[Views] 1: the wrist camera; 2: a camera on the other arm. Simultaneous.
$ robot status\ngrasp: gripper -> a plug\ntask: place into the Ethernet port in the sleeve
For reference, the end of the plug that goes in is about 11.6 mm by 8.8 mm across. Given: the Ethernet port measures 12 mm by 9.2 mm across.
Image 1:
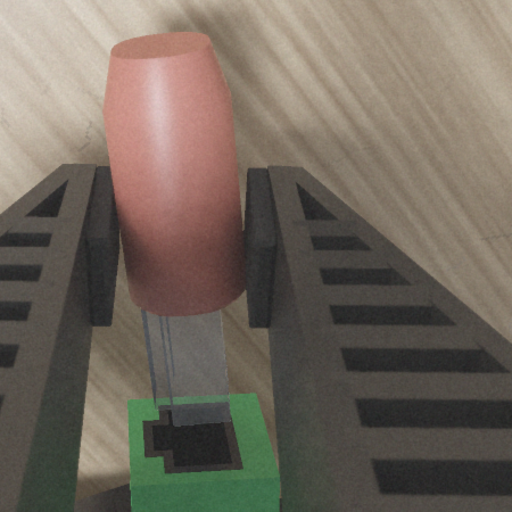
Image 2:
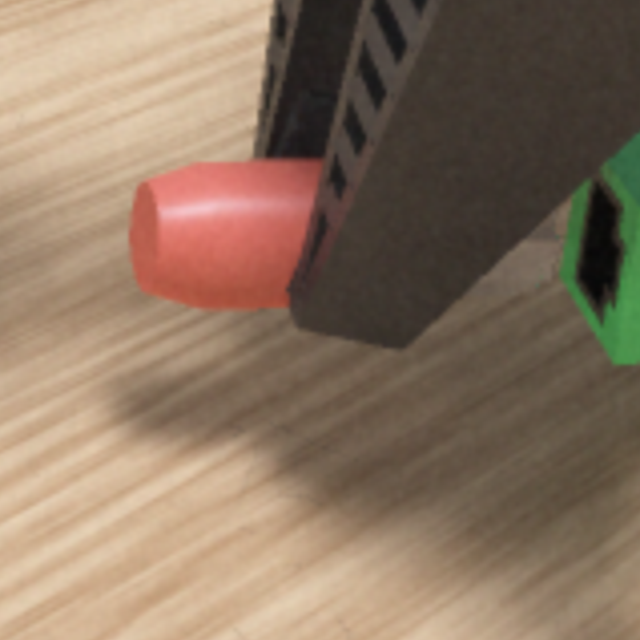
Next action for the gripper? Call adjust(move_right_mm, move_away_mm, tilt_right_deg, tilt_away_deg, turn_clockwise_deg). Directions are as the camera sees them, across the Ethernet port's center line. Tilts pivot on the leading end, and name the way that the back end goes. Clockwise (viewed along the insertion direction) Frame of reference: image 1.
adjust(-0.4, 1.6, 5, 3, -5)
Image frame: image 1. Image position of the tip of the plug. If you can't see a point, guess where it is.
(201, 395)
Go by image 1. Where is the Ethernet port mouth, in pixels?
(198, 435)
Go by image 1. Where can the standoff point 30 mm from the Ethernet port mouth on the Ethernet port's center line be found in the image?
(197, 211)
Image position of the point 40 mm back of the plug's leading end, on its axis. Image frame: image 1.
(163, 73)
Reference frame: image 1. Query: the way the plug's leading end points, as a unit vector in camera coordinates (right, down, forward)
[0.11, 0.91, 0.39]
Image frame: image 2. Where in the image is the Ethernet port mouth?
(598, 244)
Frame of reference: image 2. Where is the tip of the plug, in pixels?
(537, 229)
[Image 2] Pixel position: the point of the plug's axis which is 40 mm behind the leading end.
(172, 235)
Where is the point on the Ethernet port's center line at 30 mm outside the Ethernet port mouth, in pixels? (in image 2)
(321, 244)
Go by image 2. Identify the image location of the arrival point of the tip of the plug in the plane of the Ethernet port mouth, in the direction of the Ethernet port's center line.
(599, 229)
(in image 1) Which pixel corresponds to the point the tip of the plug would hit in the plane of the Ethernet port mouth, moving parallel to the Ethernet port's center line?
(201, 443)
